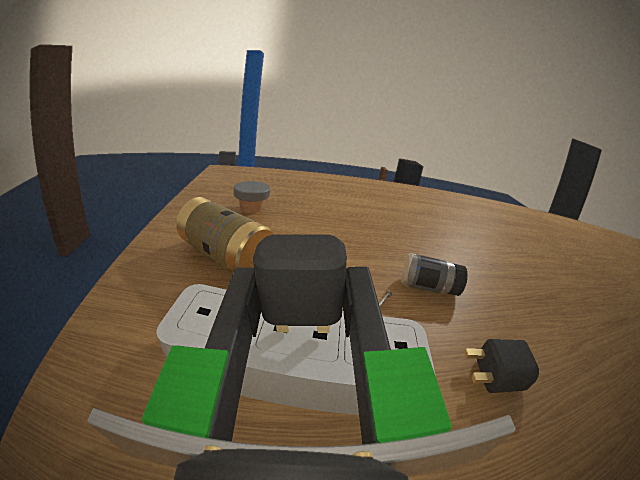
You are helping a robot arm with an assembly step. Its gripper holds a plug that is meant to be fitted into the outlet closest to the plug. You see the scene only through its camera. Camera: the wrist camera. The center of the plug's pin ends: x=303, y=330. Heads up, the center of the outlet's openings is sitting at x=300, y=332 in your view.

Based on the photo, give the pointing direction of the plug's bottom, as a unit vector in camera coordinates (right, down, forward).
[-0.01, 0.85, 0.52]

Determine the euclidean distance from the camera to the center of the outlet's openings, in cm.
15.9 cm

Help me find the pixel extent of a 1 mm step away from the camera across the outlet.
1.3

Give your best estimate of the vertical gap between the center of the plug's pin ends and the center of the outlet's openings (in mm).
3

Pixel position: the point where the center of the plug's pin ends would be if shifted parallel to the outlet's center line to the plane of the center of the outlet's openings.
x=302, y=334

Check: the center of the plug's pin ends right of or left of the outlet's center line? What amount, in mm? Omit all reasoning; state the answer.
1 mm right

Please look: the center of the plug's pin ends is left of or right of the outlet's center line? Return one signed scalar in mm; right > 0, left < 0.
1

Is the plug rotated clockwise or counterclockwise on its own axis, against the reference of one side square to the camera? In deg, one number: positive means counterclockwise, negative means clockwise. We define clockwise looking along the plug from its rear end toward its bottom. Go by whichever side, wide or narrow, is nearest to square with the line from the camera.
-4

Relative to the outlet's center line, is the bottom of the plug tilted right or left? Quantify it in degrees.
7 deg right

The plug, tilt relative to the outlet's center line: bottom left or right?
Right

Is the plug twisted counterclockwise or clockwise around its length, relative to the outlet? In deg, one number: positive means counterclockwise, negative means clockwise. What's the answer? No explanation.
7

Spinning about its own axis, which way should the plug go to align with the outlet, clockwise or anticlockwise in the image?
It should go clockwise.

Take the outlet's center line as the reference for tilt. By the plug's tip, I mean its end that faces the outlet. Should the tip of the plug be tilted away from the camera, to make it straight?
No

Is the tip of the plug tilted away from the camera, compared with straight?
Yes
